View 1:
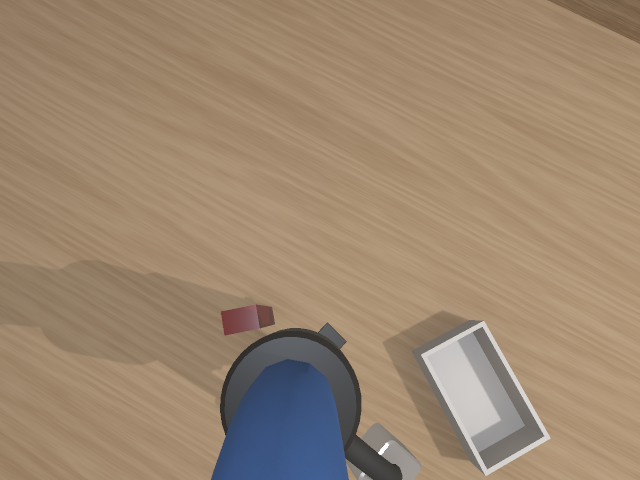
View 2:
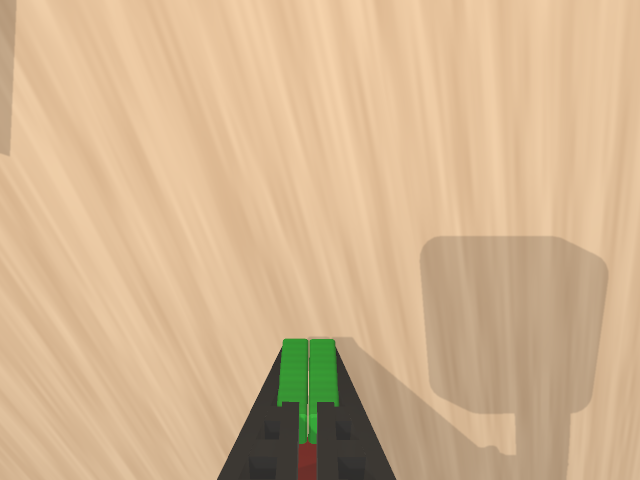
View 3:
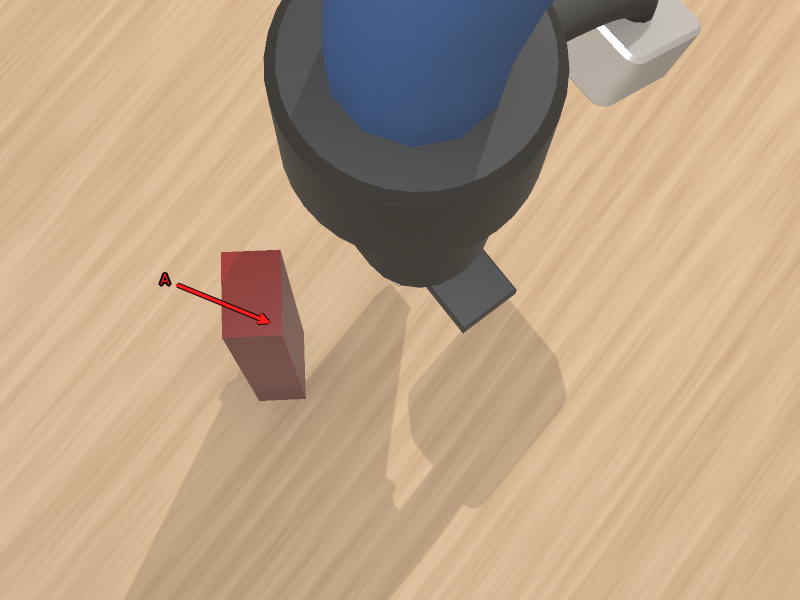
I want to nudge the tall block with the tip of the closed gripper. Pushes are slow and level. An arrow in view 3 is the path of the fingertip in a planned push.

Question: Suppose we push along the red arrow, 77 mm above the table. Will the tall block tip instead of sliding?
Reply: Yes
